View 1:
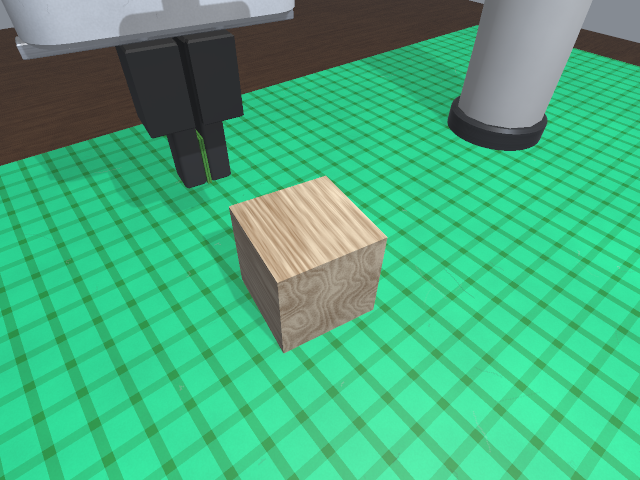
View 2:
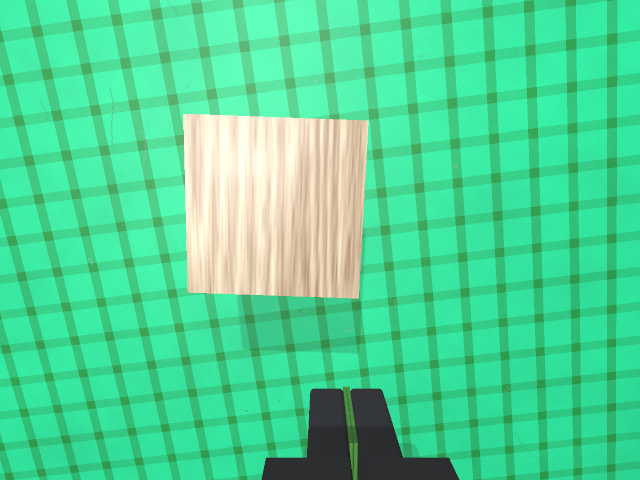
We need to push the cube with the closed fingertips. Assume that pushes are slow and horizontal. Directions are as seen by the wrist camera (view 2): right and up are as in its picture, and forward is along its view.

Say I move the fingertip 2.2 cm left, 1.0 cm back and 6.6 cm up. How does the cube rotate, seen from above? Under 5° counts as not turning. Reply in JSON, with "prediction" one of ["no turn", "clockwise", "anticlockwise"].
{"prediction": "no turn"}

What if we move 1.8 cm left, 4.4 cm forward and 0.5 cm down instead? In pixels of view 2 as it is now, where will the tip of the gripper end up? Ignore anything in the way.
(305, 375)

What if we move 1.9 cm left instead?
(299, 409)

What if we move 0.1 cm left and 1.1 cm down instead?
(342, 436)

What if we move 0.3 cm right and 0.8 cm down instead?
(352, 429)
